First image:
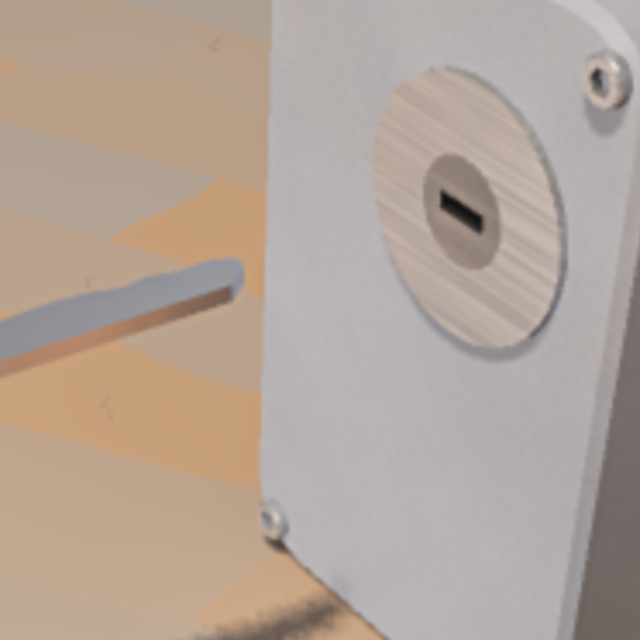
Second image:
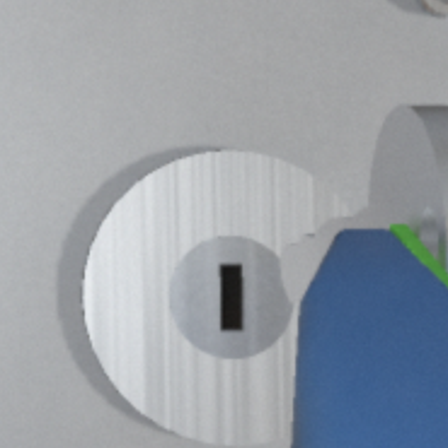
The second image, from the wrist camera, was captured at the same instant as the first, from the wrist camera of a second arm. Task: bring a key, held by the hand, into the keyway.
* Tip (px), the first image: (239, 270)
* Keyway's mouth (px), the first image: (461, 212)
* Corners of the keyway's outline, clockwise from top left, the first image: (441, 188), (484, 216), (482, 236), (439, 208)
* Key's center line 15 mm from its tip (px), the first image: (110, 311)
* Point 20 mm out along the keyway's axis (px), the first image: (313, 269)
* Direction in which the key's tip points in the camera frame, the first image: [0.83, -0.35, 0.43]
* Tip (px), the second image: (291, 265)
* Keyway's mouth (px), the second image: (231, 297)
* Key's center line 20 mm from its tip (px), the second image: (348, 255)
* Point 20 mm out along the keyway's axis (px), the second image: (274, 306)
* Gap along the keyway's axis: 26.5 mm
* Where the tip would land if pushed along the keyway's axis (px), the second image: (232, 258)
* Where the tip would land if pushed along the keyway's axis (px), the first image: (437, 195)

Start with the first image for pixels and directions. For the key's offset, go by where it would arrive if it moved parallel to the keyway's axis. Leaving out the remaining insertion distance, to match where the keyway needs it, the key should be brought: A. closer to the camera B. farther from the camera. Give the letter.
A

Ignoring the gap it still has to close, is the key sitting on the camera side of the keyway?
No

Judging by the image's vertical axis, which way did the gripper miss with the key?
Up

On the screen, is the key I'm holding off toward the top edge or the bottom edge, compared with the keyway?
top

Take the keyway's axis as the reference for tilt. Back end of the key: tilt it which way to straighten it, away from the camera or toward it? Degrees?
Toward the camera, 3°

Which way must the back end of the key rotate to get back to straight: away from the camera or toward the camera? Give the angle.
Toward the camera, 3°

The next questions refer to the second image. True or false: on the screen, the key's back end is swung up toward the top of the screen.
True

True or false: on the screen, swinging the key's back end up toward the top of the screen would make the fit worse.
True
